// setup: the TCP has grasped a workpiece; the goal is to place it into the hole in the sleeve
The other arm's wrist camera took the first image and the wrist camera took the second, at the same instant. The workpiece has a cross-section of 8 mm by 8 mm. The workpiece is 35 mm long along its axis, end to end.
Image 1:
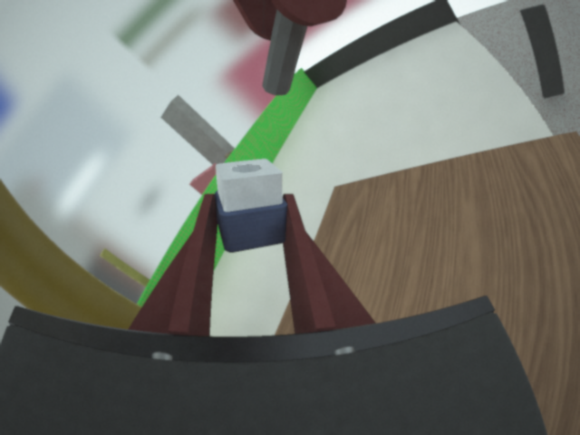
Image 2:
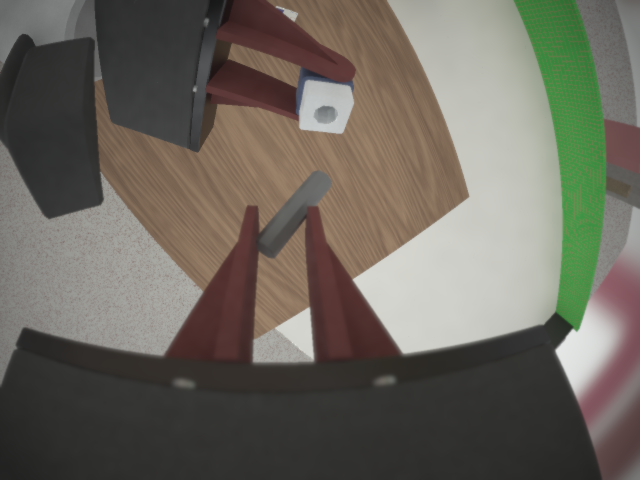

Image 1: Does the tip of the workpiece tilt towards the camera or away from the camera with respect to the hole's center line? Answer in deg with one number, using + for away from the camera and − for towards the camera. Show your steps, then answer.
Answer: If it were straight, the workpiece would be seen about 92° from end-on
It's seen about 59° from end-on
Its tail end leans 92 - 59 = 33° towards the camera, so its tip points away from the camera
Answer: 33
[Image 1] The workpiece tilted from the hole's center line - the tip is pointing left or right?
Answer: Left
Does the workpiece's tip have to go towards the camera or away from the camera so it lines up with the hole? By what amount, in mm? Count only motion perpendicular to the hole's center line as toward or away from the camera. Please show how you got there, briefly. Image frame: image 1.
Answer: Image 1: tip at (275, 88), hole at (246, 168)
Image 2: tip at (322, 178), hole at (325, 115)
Let g be the gap along the axis, d the offset away from image 1's camera, and s the offset to the right in image 1
s ≈ 9.5 mm
In image 1 it looks 24.1 mm out along the axis: 0.96 g + 0.28 d - 0.02 s = 24.1
In image 2 it looks -3.6 mm across the axis (right is positive): 0.85 d - 0.52 s = -3.6
Solving: g = 24.8 mm, d = 1.6 mm
Answer: Towards, 1.6 mm
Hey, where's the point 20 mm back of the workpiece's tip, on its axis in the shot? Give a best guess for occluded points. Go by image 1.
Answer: (289, 29)
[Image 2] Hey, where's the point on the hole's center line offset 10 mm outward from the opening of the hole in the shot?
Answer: (327, 132)
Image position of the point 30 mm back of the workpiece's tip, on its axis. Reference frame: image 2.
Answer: (272, 238)
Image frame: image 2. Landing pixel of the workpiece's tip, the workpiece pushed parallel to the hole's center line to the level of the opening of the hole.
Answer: (319, 131)
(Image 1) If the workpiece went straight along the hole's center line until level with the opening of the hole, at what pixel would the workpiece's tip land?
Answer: (275, 165)
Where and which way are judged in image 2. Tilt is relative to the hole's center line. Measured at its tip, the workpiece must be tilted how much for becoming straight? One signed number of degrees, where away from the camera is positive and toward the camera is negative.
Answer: -11°
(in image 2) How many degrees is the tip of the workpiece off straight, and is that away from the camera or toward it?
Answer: 11°, away from the camera
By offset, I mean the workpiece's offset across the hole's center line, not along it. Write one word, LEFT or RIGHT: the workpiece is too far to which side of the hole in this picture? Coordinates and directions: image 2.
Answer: LEFT
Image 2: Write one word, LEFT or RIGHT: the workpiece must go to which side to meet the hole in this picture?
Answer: RIGHT
